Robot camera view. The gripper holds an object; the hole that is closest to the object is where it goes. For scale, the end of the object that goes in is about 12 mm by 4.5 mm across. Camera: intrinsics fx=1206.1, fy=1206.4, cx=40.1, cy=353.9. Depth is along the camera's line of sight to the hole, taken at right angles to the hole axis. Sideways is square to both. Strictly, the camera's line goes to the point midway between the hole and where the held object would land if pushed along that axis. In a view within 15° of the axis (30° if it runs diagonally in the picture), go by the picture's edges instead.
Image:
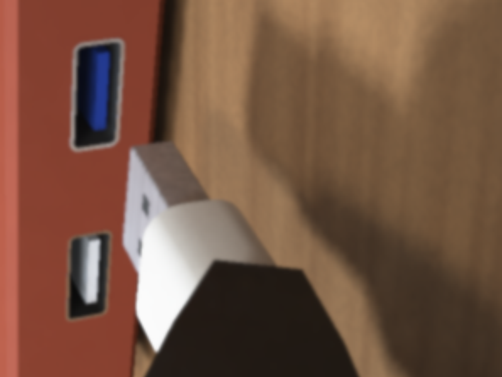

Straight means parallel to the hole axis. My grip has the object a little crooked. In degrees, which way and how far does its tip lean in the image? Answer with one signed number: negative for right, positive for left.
-4°
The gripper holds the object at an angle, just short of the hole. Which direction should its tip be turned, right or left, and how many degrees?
Left, 4 degrees
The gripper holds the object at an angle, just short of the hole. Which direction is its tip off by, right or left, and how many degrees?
Right, 4 degrees
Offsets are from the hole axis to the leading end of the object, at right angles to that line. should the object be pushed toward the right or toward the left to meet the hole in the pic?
toward the right
